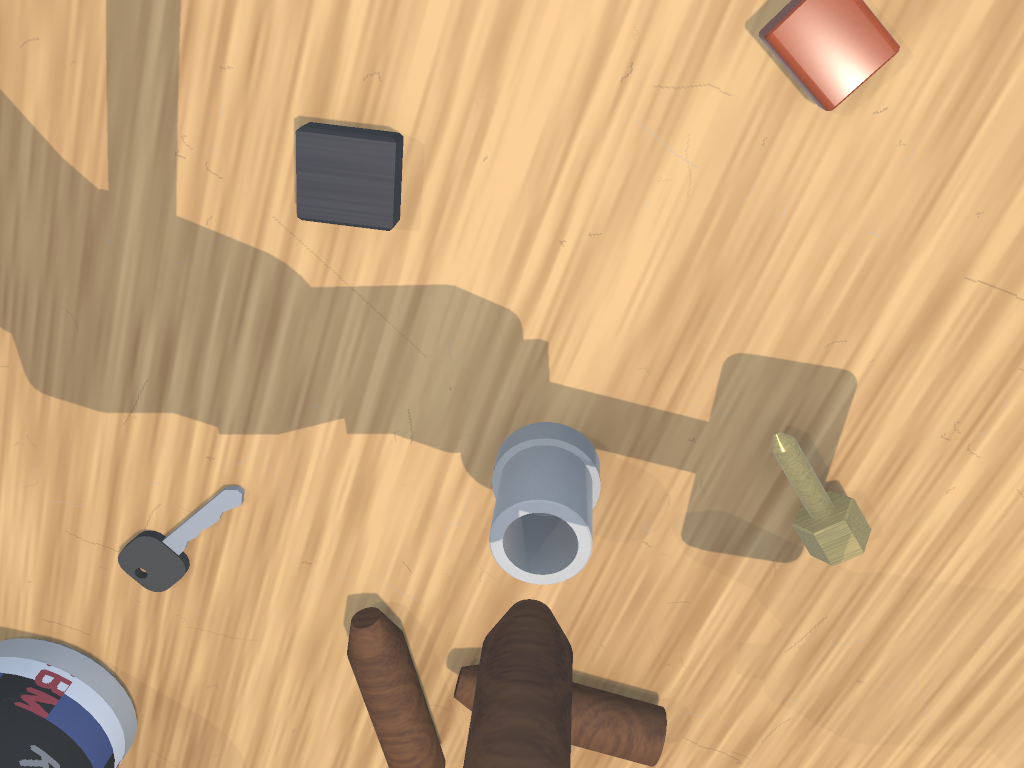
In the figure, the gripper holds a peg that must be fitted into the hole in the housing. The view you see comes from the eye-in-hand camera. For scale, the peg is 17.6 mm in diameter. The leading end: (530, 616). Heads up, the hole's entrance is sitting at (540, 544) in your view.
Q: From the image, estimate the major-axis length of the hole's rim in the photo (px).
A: 76
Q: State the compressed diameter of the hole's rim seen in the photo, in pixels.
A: 61
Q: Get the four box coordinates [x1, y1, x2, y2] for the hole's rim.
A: [502, 512, 578, 574]
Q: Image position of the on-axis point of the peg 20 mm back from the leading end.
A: (523, 691)
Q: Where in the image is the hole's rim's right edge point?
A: (578, 548)
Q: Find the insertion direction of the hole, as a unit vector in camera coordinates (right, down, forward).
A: [0.09, -0.44, 0.90]
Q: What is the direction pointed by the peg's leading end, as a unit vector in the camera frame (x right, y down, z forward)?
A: [0.08, -0.44, 0.90]
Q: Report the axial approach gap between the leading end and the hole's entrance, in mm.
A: 29
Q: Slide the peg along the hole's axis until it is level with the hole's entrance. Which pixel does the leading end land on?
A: (538, 531)
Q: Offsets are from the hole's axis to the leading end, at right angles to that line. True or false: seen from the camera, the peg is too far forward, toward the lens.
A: True
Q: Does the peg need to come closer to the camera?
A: No.
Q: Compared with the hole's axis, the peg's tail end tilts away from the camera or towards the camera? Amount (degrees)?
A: 0°
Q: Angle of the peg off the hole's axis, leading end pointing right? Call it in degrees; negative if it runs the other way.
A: 0
